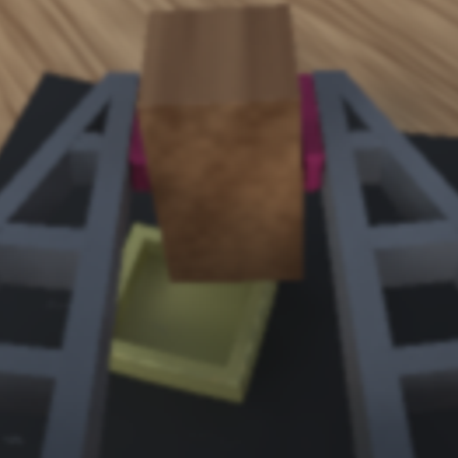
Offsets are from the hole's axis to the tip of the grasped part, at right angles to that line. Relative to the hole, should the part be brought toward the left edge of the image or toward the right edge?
It should be brought toward the left edge.
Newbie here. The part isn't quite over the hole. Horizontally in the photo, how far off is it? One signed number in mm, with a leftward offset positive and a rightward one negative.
-8.8 mm
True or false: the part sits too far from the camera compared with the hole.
True
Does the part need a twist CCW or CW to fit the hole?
It needs a 16° twist CW.
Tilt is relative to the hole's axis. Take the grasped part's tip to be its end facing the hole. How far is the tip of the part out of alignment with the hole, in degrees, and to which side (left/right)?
2 degrees, left
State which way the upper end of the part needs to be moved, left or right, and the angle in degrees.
Left, 2 degrees
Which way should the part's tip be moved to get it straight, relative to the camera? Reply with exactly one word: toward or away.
away
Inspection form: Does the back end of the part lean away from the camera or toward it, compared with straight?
The back end leans 9° away from the camera.
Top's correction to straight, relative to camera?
9° toward the camera.
